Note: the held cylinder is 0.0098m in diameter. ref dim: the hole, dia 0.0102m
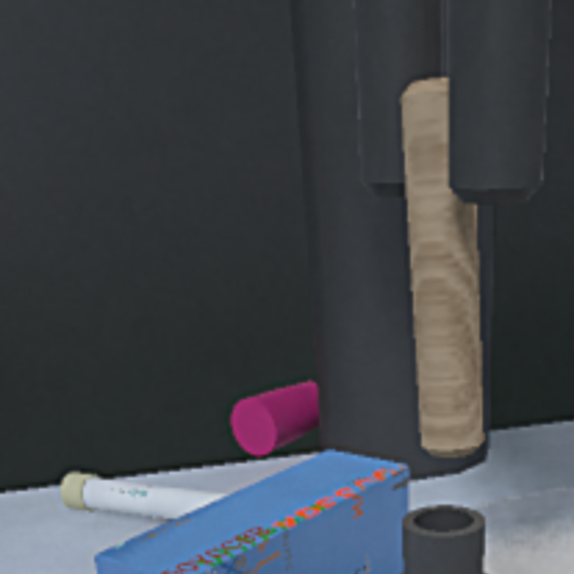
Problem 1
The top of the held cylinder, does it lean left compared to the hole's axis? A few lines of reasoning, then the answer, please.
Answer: Tip at (452, 451)
50 mm back along its center line: (436, 90)
If it were straight, that would be at (455, 87)
The difference has a component of 18.7 px left
At about 7.43 px/mm, that's 18.7 / 7.43 = 2.5 mm
Its top leans asin(2.5 / 50) = 3° that way, so its tip points right
=> yes

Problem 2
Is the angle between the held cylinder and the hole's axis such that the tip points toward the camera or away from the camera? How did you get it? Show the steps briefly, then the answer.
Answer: If it were straight, the held cylinder would be seen about 72° from end-on
It's seen about 76° from end-on
Its top leans 76 - 72 = 4° away from the camera, so its tip points toward the camera
=> toward

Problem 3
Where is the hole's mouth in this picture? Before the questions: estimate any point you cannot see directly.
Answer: (443, 520)

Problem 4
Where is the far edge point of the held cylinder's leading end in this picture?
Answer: (452, 446)

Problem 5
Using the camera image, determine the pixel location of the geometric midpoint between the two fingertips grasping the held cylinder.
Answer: (444, 198)

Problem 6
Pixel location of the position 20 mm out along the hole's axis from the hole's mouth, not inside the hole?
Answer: (443, 400)

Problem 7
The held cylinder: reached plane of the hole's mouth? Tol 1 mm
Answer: no

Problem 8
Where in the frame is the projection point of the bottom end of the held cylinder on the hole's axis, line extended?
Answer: (443, 450)
